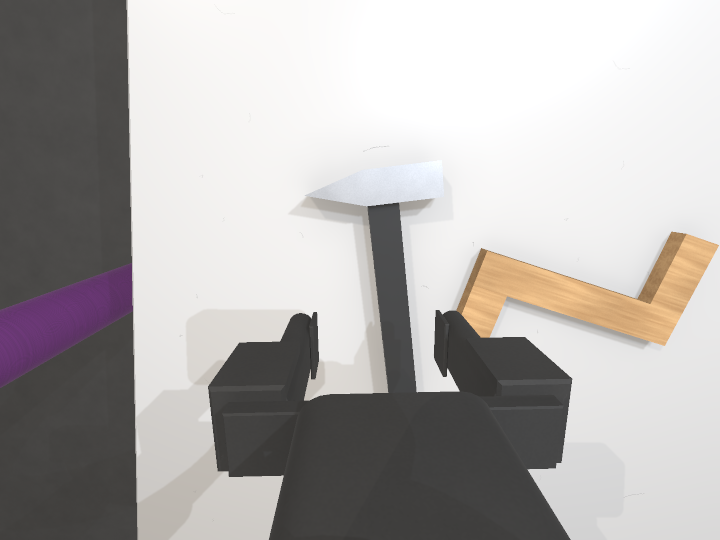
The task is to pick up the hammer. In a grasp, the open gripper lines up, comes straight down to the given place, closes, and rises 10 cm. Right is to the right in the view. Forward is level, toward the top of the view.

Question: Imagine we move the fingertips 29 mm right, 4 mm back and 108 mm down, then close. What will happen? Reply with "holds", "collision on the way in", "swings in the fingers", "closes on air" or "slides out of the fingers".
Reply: holds

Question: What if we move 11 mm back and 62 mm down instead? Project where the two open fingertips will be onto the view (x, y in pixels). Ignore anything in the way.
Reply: [327, 313] and [411, 311]

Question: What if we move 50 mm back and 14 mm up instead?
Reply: [318, 455] and [435, 452]

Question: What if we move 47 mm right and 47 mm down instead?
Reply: [407, 303] and [498, 301]

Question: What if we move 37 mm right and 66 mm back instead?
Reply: [398, 461] and [504, 458]
